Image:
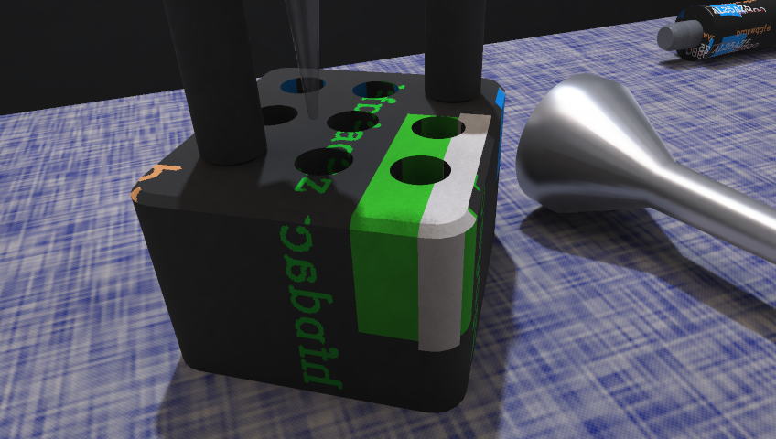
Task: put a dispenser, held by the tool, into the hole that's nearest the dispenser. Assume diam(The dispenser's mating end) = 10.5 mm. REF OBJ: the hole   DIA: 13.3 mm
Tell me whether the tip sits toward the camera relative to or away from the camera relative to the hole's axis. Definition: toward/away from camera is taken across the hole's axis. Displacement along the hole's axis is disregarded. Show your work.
Tip at (313, 117), hole at (323, 160)
Gap along the axis ≈ 9.0 mm
Pushed straight in, it lands at (317, 154)
Its miss has a component of 7.2 px away from the camera
Scale that way ≈ 2.01 px/mm
Offset = 7.2 / 2.01 = 3.6 mm
Final answer: Away

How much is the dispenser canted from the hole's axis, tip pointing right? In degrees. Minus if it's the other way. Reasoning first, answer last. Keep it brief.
Tip at (313, 117)
20 mm back along its center line: (304, 25)
If it were straight, that would be at (303, 25)
The difference has a component of 1.2 px right
At about 4.98 px/mm, that's 1.2 / 4.98 = 0.2 mm
Its rear end leans asin(0.2 / 20) = 1° that way, so its tip points left
Final answer: -1
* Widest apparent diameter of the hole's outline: 59 px
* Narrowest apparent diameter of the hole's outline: 27 px
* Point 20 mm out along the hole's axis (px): (314, 74)
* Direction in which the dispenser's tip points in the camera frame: [0.02, 0.83, 0.55]
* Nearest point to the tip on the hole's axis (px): (319, 123)
